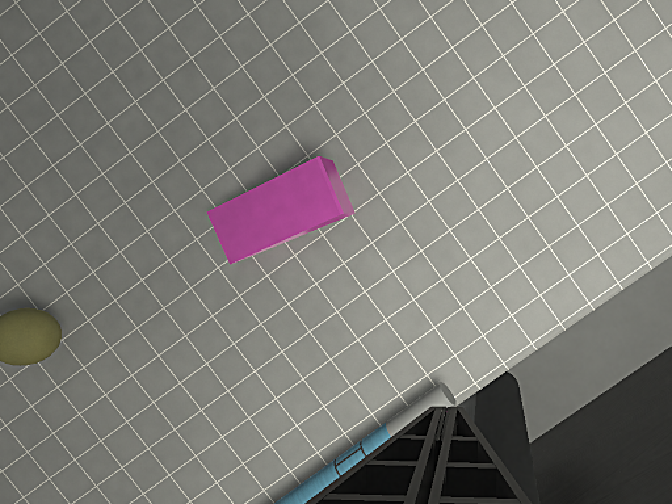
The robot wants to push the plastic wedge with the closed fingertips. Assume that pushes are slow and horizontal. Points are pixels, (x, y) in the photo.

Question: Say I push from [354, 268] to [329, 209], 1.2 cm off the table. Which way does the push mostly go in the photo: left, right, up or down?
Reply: up

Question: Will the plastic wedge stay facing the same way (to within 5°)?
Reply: No.
